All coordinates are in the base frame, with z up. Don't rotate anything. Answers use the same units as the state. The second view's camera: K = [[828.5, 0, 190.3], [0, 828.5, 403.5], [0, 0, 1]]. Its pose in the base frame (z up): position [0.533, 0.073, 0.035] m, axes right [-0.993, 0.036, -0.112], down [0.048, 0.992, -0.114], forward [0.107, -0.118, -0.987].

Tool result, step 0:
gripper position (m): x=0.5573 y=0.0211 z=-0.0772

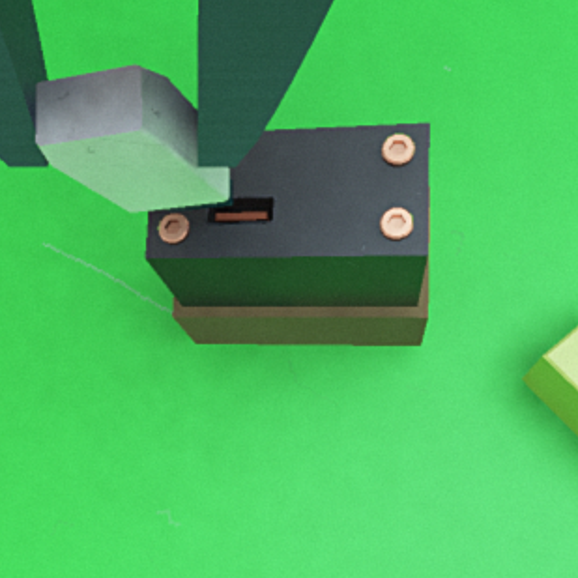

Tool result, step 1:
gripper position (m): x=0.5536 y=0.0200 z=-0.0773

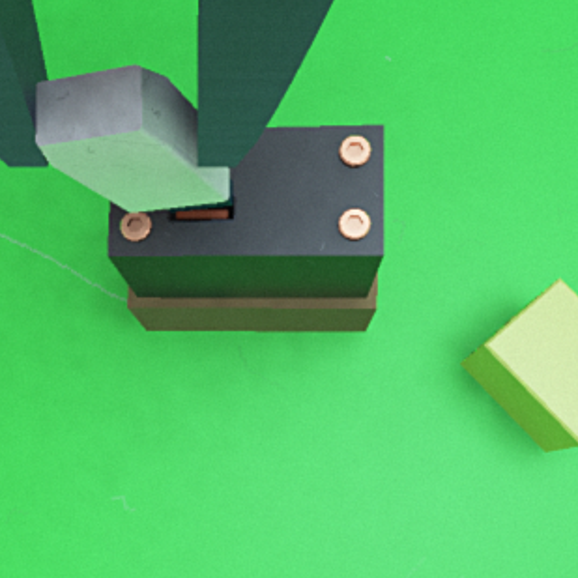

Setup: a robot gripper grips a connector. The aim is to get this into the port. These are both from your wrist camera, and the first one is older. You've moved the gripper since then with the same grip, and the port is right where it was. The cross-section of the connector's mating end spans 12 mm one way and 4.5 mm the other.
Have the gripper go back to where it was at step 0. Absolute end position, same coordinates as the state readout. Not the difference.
x=0.5573 y=0.0211 z=-0.0772
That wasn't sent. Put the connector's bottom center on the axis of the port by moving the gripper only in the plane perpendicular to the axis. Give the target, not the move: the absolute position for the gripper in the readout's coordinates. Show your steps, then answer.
Now at x=0.5536 y=0.0200 z=-0.0773
Move by x=0.0006 y=-0.0007 z=0.0000
x: 0.5536 + 0.0006 = 0.5542
y: 0.0200 - 0.0007 = 0.0193
z: -0.0773 + 0.0000 = -0.0773
=> x=0.5542 y=0.0193 z=-0.0773
